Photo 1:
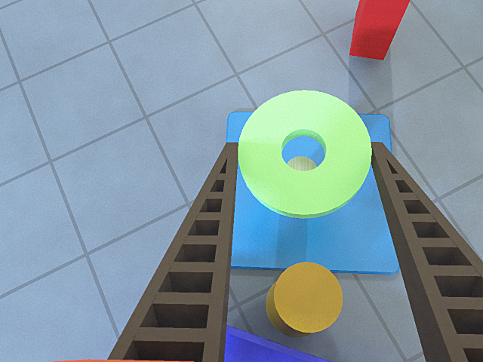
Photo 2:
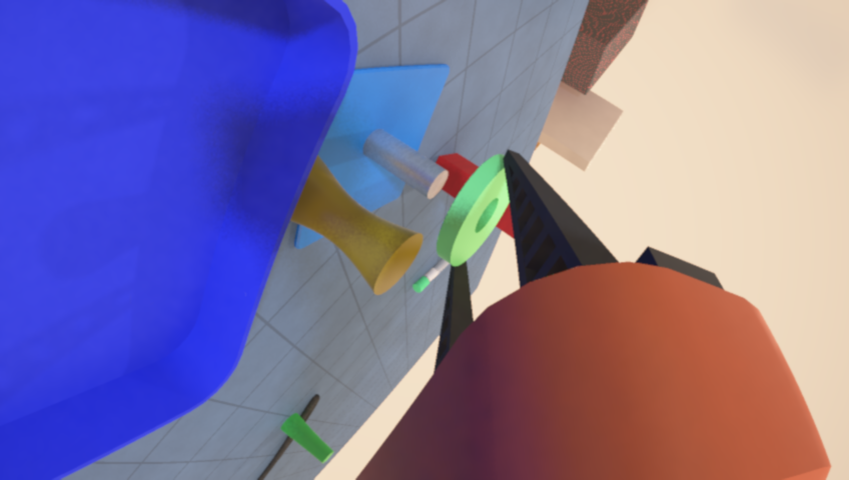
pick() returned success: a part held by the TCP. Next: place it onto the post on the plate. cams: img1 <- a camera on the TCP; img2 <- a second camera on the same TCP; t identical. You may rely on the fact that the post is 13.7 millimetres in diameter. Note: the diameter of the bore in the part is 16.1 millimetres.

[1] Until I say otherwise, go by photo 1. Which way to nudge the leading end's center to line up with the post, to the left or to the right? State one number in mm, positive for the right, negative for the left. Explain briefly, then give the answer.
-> Leading end at (303, 156), post at (301, 171)
Gap along the axis ≈ 17.2 mm
Pushed straight on, it lands at (299, 171)
Its miss has a component of 1.6 px to the left
Scale that way ≈ 2.46 px/mm
Offset = 1.6 / 2.46 = 0.7 mm
Final answer: +0.7
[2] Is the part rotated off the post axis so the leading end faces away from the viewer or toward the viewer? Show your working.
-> If it were straight, the part would be seen about 22° from end-on
It's seen about 20° from end-on
Its back end leans 22 - 20 = 2° toward the viewer, so its leading end points away from the viewer
Final answer: away
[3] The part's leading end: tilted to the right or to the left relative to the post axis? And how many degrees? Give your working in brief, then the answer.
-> Leading end at (303, 156)
10 mm back along its center line: (303, 146)
If it were straight, that would be at (305, 145)
The difference has a component of 1.6 px to the left
At about 2.87 px/mm, that's 1.6 / 2.87 = 0.6 mm
Its back end leans asin(0.6 / 10) = 3° that way, so its leading end points to the right
Final answer: 3° right
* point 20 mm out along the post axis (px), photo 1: (305, 153)
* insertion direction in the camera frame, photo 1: [0.05, 0.32, 0.95]
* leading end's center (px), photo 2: (472, 206)
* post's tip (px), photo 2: (437, 184)
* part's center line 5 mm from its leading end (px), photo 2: (483, 213)
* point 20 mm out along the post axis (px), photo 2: (477, 211)
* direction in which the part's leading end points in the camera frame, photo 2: [-0.78, -0.54, 0.33]
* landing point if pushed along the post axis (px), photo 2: (438, 183)
